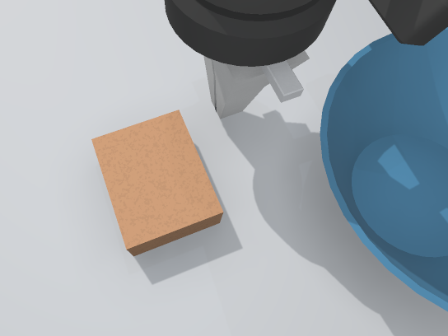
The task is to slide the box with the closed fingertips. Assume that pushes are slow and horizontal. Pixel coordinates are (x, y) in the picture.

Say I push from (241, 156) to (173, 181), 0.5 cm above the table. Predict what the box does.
It slides along with almost no turn.
